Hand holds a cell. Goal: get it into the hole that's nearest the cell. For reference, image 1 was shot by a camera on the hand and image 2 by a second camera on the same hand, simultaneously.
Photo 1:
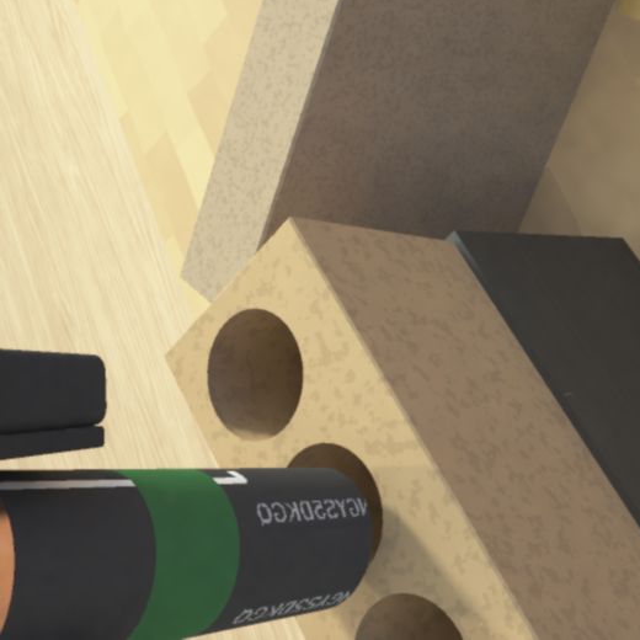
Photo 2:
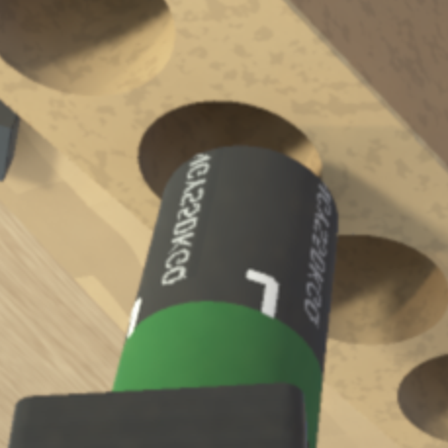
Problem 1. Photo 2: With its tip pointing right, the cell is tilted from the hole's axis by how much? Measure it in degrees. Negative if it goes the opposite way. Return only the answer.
1
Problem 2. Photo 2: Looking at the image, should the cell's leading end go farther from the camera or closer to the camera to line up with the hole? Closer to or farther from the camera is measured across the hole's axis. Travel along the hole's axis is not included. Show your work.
Photo 2: tip at (249, 213), hole at (229, 167)
Photo 1: tip at (319, 537), hole at (327, 513)
Let g be the gap along the axis, d the offset away from photo 2's camera, and s the offset to the right in photo 2
s ≈ 3.3 mm
In photo 2 it looks 4.9 mm out along the axis: 0.74 g + 0.67 d - 0.01 s = 4.9
In photo 1 it looks 3.2 mm across the axis (down is positive): 0.92 d + 0.4 s = 3.2
Solving: g = 4.8 mm, d = 2.0 mm
=> Closer
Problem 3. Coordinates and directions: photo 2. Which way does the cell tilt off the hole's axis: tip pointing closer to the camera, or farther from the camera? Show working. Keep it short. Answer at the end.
If it were straight, the cell would be seen about 50° from end-on
It's seen about 42° from end-on
Its back end leans 50 - 42 = 8° closer to the camera, so its tip points farther from the camera
=> Farther
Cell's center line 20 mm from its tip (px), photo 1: (210, 549)
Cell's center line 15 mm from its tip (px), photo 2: (233, 306)
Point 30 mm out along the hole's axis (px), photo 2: (192, 382)
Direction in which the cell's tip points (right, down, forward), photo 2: [0.12, -0.52, 0.85]
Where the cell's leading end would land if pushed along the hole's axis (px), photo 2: (254, 183)
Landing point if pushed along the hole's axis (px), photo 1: (341, 531)
